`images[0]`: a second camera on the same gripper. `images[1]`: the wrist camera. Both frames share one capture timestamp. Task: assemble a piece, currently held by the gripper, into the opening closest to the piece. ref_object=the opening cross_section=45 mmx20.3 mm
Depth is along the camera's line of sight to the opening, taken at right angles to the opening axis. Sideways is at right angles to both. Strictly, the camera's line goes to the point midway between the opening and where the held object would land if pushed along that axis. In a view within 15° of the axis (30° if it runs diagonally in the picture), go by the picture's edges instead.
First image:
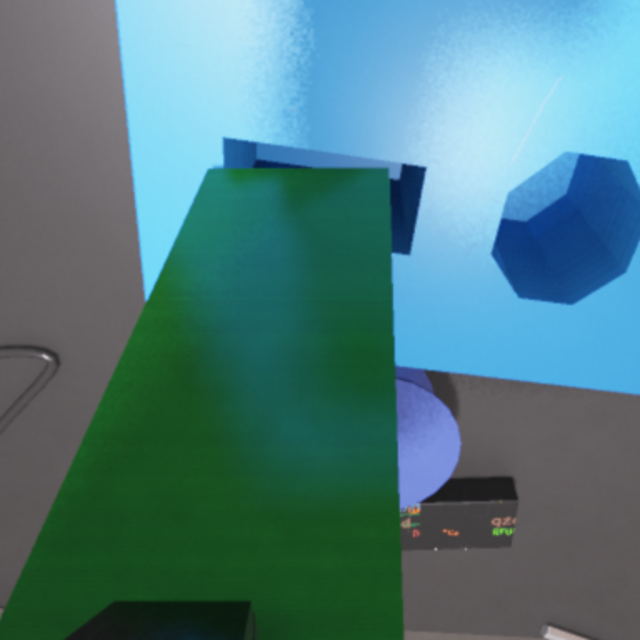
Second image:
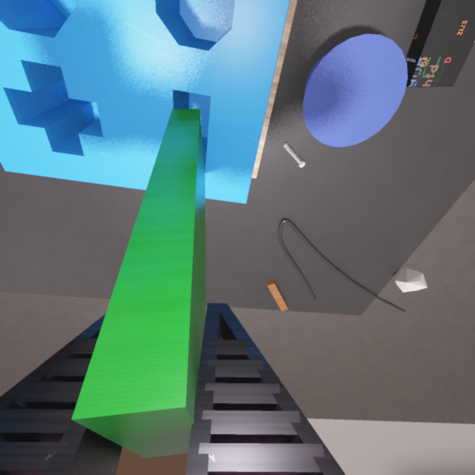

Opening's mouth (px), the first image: (322, 199)
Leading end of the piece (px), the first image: (300, 202)
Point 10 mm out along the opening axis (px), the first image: (319, 214)
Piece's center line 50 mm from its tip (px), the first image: (276, 328)
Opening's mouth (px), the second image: (190, 135)
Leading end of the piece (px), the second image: (190, 144)
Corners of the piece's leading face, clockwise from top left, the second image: (172, 109), (199, 108), (205, 174), (182, 175)
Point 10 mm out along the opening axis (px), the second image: (188, 141)
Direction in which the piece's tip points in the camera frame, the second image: [-0.10, -0.68, 0.73]
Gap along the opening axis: 0.28 cm
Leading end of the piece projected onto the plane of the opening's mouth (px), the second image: (190, 143)
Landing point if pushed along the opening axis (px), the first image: (301, 198)
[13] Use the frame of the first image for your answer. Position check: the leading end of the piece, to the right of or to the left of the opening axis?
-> Left
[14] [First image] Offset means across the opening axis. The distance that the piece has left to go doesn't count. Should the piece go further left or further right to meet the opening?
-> right
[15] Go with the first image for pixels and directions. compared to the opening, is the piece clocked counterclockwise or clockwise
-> counterclockwise
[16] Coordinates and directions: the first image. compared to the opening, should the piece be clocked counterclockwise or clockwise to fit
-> clockwise
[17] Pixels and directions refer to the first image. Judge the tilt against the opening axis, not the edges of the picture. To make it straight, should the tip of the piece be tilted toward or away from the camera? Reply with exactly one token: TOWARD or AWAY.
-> AWAY
